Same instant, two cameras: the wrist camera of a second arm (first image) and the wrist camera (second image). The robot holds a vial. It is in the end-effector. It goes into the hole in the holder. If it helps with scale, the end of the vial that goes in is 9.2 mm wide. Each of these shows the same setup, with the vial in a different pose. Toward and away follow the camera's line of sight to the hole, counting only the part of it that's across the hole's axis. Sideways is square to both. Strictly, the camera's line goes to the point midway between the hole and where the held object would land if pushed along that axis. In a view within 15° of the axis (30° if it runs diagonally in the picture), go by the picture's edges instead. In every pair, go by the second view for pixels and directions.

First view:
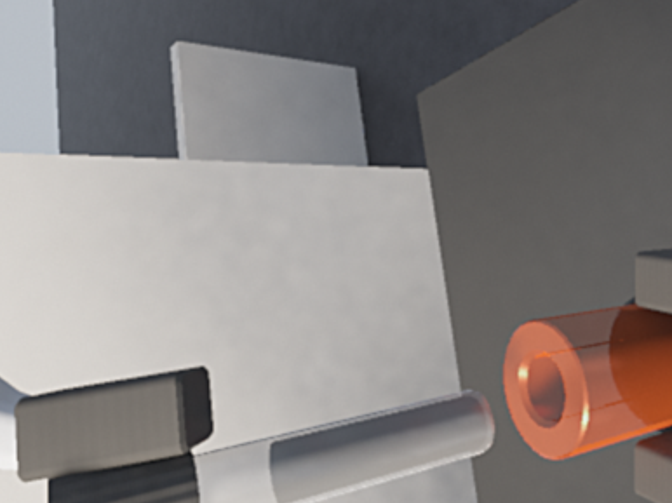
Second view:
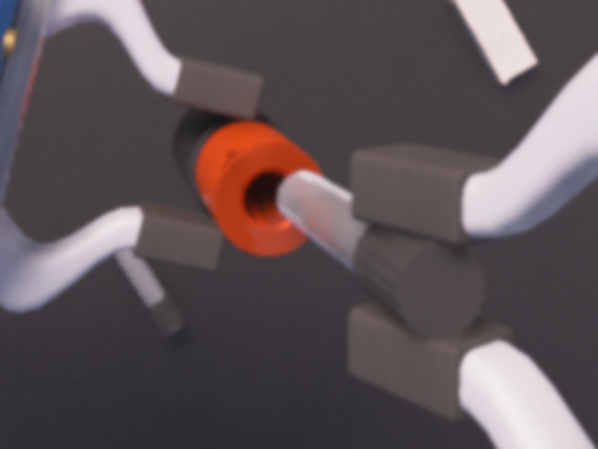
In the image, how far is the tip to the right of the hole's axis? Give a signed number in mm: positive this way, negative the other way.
3
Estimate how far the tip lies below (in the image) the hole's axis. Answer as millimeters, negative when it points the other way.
-3
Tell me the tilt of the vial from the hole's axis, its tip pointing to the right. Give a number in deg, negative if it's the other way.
-4

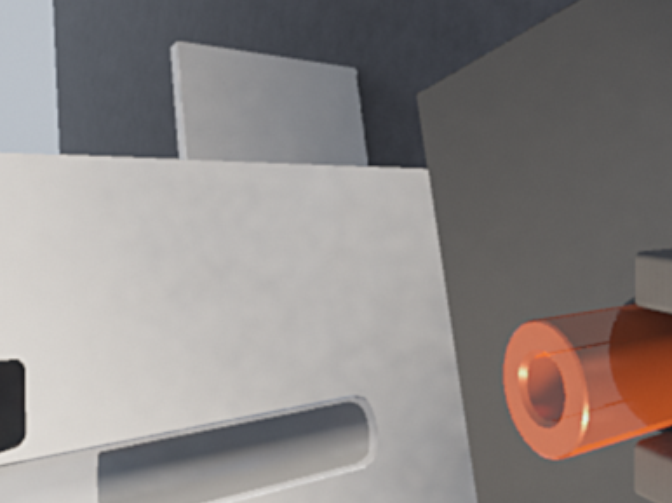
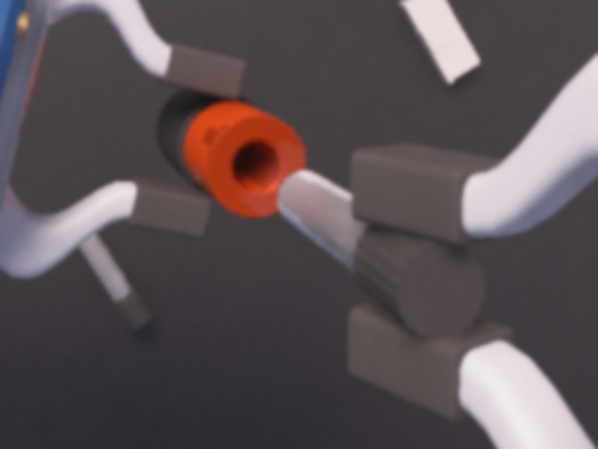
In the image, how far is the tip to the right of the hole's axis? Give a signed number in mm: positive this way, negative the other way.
0
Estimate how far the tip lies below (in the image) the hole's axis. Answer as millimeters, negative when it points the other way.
0
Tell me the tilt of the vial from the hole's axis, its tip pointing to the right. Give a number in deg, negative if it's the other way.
0

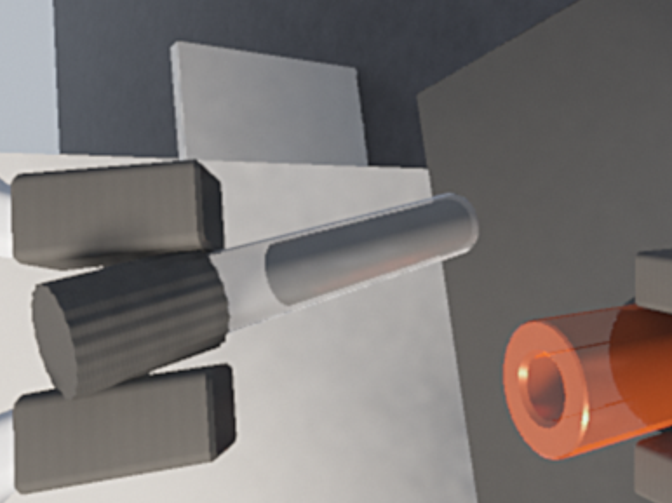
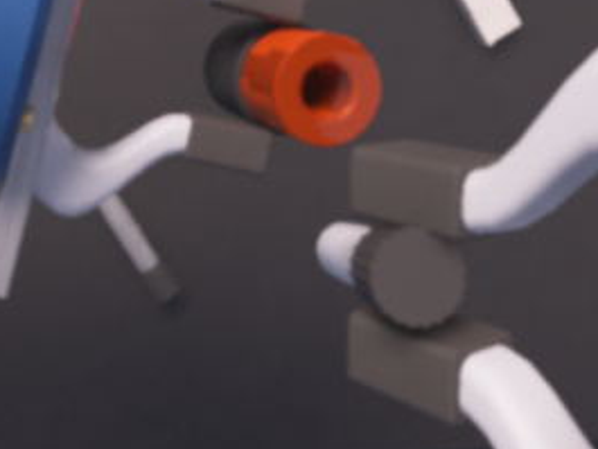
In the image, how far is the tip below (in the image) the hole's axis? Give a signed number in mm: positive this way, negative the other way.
24
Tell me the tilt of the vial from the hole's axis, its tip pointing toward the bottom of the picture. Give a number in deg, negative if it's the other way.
6

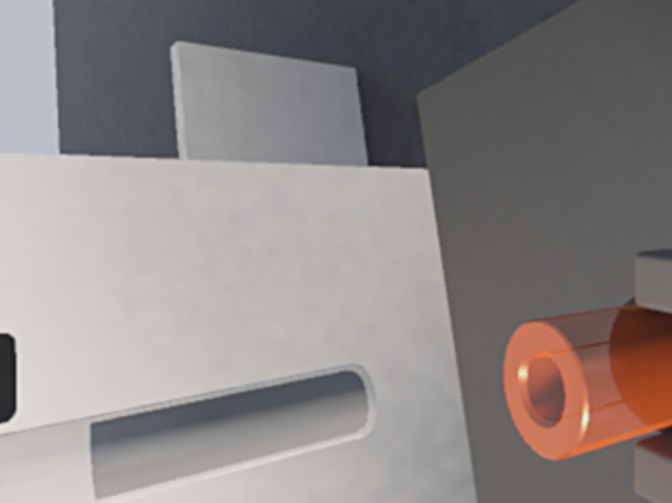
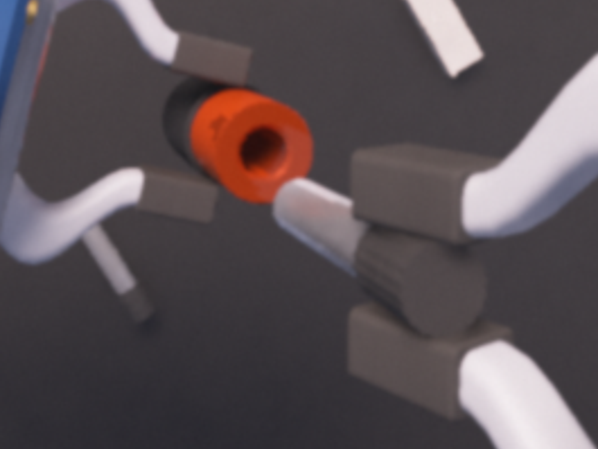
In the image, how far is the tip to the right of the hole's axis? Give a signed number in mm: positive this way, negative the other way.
-3
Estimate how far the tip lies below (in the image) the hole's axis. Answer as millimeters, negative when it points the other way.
4
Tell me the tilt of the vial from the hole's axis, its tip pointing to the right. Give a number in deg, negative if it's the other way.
-1

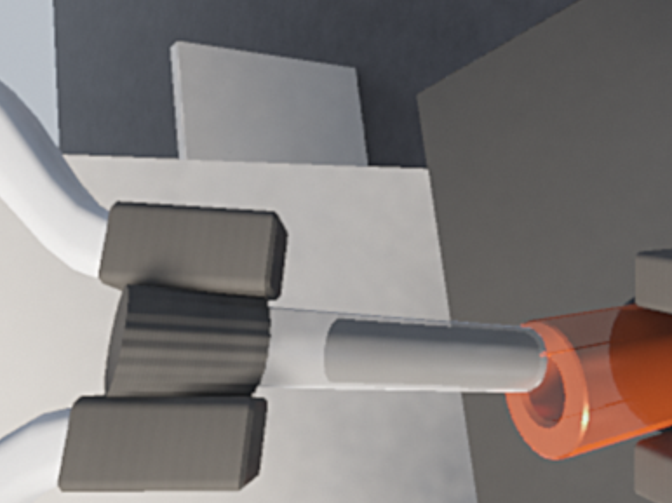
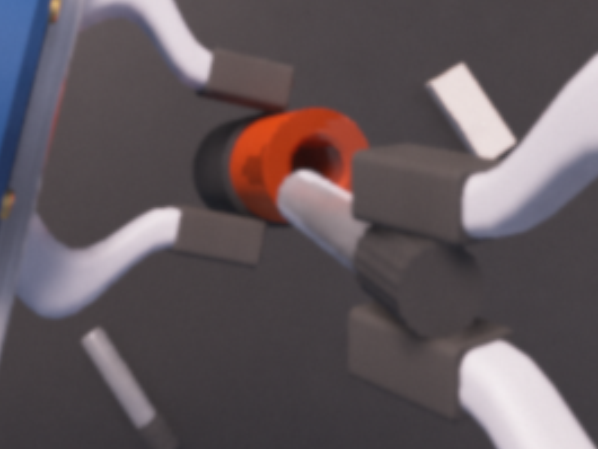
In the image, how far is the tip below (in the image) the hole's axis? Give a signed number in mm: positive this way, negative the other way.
5
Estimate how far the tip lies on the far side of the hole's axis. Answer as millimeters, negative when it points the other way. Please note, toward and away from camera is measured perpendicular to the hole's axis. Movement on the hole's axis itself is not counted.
-5
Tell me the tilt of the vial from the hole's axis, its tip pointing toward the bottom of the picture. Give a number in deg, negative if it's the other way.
-11
